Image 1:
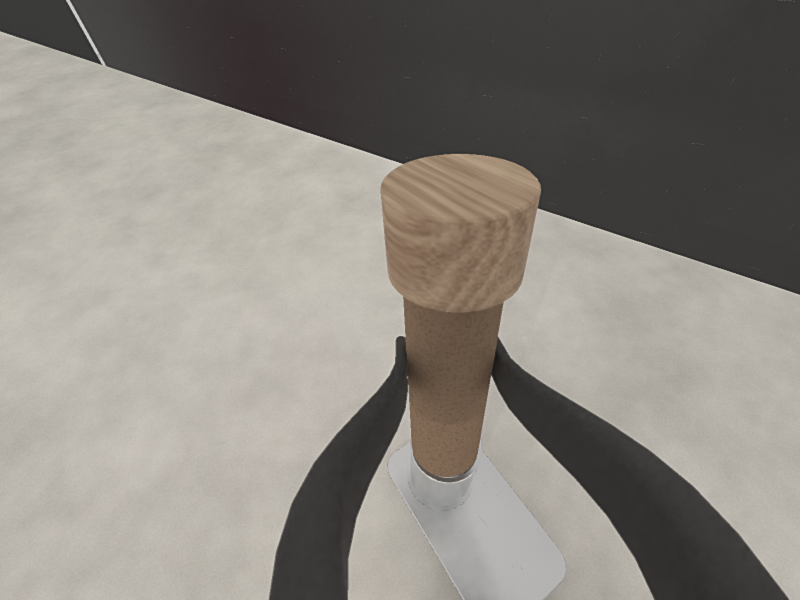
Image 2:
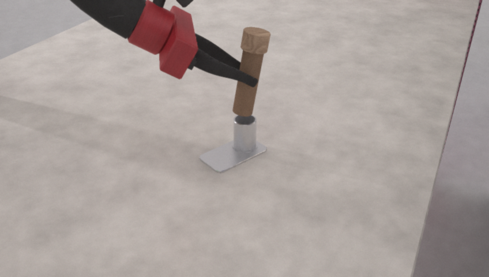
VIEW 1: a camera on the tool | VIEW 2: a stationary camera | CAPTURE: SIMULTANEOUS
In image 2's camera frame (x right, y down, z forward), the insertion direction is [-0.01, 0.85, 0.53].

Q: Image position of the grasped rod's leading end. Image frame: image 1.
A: (444, 443)
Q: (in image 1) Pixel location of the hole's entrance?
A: (446, 444)
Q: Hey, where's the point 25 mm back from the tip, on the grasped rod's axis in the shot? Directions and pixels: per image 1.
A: (446, 409)
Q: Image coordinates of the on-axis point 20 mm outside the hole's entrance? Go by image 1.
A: (449, 427)
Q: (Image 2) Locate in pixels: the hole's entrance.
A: (245, 119)
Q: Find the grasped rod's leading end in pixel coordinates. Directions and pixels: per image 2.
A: (242, 111)
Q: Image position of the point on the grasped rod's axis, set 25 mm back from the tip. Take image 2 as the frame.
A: (245, 95)
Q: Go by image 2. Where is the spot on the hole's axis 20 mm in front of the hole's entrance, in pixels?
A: (245, 106)
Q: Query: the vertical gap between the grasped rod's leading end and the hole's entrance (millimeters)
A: 11
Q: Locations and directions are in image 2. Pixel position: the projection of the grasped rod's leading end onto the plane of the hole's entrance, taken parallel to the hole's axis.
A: (242, 118)
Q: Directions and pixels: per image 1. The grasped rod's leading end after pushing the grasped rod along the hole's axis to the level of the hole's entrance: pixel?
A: (443, 452)
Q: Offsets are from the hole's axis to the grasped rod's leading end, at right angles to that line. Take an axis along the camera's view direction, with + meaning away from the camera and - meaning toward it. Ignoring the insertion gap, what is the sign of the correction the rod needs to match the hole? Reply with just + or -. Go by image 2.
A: -
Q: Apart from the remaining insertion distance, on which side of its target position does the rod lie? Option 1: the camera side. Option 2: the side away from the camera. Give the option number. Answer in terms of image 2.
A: 2
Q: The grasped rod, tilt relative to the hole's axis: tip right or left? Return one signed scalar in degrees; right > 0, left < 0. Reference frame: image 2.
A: -9.0
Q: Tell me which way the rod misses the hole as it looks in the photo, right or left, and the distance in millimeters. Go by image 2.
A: Left, 4 millimeters
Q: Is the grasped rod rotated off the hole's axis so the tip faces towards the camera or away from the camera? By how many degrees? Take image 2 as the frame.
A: 2.9 degrees towards
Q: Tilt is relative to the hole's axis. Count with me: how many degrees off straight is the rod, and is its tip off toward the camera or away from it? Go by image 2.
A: 2.9 degrees, toward the camera.
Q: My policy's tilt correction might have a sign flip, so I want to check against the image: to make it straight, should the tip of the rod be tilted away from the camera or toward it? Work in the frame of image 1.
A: The tip should be tilted away from the camera.
